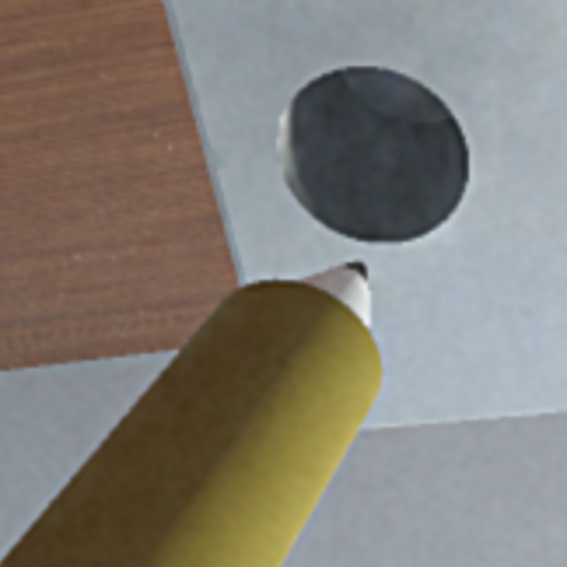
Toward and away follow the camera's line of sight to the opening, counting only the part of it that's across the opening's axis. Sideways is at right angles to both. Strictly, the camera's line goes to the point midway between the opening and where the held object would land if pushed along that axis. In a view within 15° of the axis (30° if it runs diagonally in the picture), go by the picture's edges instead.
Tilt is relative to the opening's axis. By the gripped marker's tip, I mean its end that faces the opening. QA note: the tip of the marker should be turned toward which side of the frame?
Left
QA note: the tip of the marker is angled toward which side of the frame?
Right
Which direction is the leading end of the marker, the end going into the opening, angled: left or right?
right
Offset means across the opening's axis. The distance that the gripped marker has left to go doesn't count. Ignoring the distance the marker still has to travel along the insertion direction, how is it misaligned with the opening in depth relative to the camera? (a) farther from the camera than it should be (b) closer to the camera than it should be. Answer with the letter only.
a
